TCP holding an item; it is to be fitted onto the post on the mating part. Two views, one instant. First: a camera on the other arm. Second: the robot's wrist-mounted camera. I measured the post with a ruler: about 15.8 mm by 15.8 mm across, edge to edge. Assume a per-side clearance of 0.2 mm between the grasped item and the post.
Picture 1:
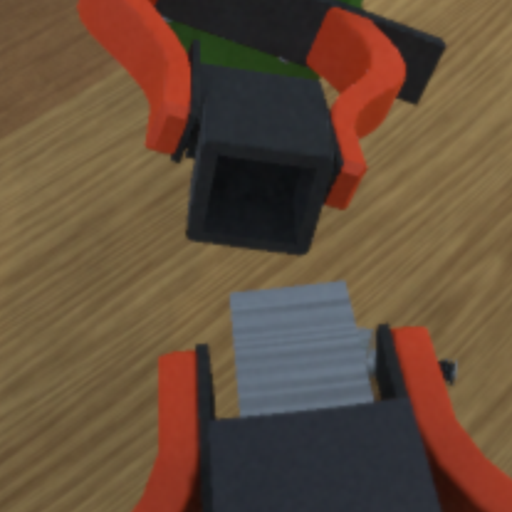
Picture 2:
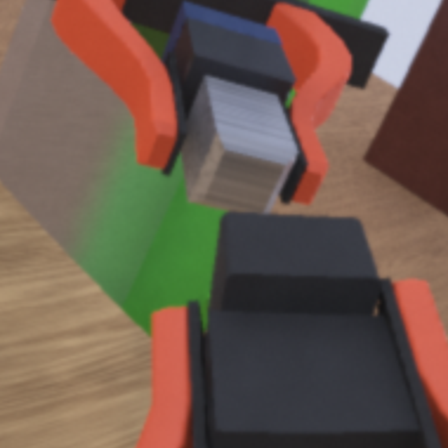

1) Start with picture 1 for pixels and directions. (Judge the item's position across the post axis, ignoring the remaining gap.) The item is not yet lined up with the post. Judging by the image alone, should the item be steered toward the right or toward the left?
Toward the right

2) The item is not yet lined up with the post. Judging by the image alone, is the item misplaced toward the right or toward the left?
Toward the left

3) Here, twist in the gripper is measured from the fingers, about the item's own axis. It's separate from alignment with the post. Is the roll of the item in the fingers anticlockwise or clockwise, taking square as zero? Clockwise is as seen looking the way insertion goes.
clockwise

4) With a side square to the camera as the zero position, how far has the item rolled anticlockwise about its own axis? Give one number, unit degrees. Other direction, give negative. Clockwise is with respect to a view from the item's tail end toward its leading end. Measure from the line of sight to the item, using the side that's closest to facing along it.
+12

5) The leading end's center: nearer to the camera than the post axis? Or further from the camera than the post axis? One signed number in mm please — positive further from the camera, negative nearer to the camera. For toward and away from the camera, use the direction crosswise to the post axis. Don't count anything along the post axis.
-2

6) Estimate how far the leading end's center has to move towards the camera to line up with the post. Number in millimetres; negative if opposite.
-2

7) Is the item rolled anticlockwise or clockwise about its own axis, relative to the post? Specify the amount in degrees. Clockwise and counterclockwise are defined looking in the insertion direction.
anticlockwise, 14 degrees
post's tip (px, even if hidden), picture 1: [287, 317]
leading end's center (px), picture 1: [258, 201]
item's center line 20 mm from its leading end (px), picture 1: [256, 135]
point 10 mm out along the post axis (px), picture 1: [280, 271]
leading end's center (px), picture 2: [282, 269]
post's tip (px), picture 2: [244, 183]
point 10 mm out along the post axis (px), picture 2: [252, 215]
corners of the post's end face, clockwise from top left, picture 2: [225, 149], [286, 164], [262, 215], [202, 201]
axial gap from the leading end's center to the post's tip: 26 mm
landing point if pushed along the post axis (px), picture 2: [257, 178]
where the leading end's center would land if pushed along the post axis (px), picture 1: [273, 310]
